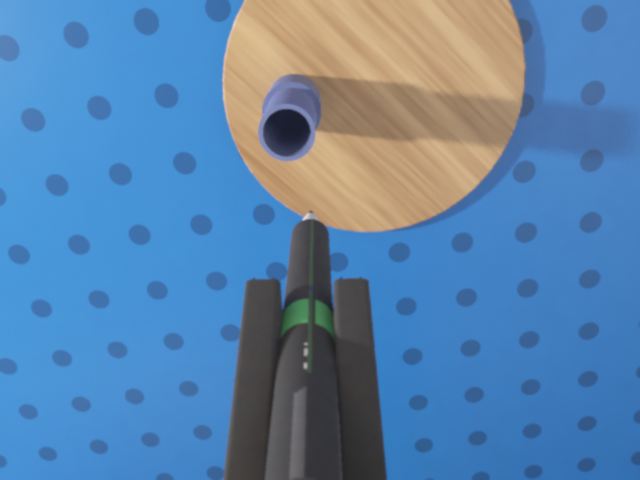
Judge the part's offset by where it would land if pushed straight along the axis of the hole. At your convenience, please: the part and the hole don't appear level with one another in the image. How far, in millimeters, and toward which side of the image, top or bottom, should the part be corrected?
Toward the top, 5.6 mm
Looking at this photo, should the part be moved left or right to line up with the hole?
It should be moved left.
